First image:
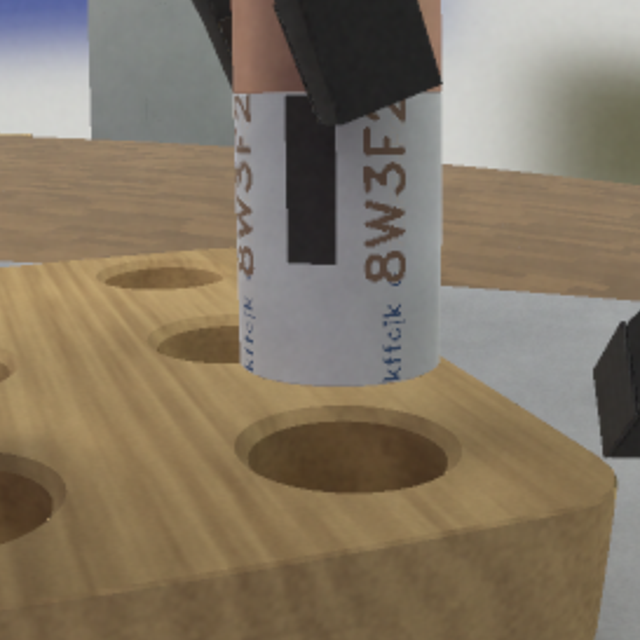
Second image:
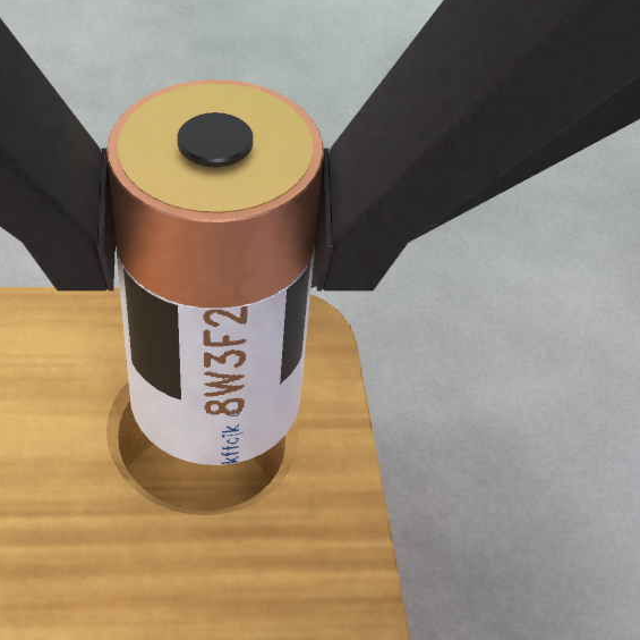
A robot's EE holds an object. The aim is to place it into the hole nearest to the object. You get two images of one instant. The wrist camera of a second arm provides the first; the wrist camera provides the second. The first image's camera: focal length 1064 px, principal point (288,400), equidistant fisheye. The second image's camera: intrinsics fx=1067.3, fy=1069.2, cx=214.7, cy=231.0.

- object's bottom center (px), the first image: (339,361)
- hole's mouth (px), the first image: (348,445)
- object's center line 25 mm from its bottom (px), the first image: (338,169)
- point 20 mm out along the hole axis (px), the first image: (351,302)
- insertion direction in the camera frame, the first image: [0.00, 0.94, 0.34]
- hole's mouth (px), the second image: (202,429)
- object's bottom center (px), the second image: (215,393)
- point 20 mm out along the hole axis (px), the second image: (210,352)
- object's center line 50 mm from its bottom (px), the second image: (215,143)
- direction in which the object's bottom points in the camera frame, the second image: [0.00, 0.70, 0.71]
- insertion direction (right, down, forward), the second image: [-0.06, 0.70, 0.71]
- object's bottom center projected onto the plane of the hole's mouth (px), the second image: (210,439)
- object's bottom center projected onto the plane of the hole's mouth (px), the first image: (338,449)
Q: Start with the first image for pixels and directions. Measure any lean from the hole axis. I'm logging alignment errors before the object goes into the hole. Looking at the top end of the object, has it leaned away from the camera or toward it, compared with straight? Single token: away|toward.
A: away
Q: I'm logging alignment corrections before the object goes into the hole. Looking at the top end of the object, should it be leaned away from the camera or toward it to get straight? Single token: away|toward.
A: toward
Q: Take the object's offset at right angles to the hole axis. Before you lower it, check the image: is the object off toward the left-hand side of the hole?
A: Yes
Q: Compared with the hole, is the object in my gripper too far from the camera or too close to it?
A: It's too close to the camera.
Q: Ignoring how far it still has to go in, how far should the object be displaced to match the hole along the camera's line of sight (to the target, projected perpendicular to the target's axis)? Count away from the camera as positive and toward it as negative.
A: +1.8 mm
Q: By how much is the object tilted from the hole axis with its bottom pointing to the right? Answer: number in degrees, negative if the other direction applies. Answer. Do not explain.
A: 1.2
